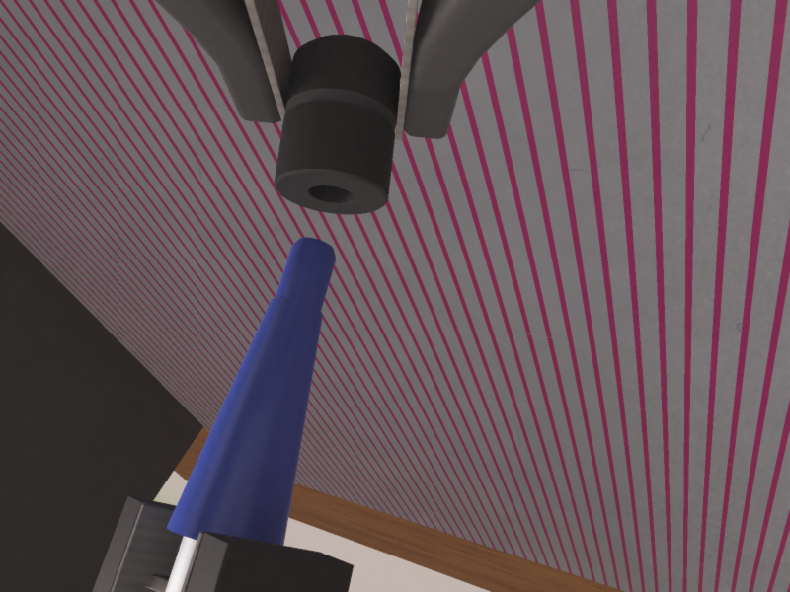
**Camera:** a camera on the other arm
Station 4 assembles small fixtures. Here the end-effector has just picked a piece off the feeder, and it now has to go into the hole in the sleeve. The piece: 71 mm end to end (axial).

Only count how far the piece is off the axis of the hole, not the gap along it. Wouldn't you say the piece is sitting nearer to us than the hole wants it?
Yes

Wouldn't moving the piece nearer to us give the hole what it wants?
No

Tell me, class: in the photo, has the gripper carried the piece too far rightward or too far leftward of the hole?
It has carried it too far leftward.

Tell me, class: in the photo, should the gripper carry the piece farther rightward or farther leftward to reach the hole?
It should carry it farther rightward.

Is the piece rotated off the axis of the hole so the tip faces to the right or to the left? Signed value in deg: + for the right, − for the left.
9

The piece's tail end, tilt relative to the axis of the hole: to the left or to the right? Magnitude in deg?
Left, 9 degrees

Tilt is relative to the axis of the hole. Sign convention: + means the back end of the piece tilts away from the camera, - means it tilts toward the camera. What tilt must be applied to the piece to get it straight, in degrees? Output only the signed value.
+5

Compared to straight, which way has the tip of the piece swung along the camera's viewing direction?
Away from the camera

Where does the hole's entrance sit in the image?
(331, 195)

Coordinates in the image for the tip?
(316, 245)

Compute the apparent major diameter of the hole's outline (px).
47 px

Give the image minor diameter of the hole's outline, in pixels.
17 px

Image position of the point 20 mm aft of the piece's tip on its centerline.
(278, 369)

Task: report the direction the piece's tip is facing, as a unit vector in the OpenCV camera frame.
[0.23, -0.92, 0.32]

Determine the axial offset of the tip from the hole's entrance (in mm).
9 mm

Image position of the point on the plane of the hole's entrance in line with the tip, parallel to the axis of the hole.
(323, 192)
